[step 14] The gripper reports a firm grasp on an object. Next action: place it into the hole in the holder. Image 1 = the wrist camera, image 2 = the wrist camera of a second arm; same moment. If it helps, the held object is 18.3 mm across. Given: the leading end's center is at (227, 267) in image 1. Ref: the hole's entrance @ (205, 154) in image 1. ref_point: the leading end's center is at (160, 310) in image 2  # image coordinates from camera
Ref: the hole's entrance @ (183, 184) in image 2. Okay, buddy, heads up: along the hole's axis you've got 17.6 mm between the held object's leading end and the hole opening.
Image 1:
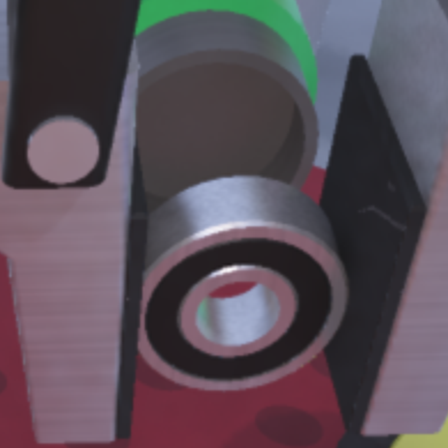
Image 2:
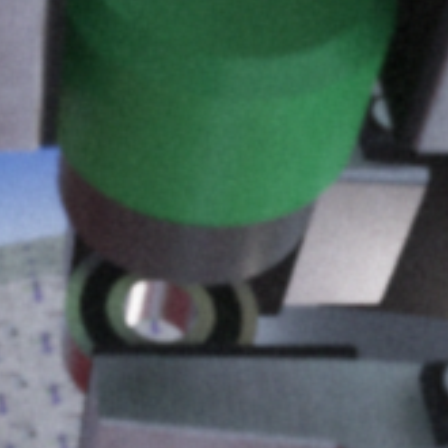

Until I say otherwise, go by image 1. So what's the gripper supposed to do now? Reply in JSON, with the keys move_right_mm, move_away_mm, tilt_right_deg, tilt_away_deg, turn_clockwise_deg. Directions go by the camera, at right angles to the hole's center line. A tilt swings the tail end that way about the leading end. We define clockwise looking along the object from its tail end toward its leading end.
{"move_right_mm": 0.1, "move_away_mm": 0.3, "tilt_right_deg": 0, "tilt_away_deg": 0, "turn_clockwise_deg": 0}
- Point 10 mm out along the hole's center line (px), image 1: (218, 217)
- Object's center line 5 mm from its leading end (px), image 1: (235, 304)
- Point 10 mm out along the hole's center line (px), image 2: (167, 258)
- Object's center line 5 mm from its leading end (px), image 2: (154, 340)
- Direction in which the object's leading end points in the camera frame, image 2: [0.02, -0.64, -0.76]
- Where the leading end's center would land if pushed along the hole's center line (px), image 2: (186, 185)
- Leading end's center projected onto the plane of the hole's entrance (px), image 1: (203, 152)
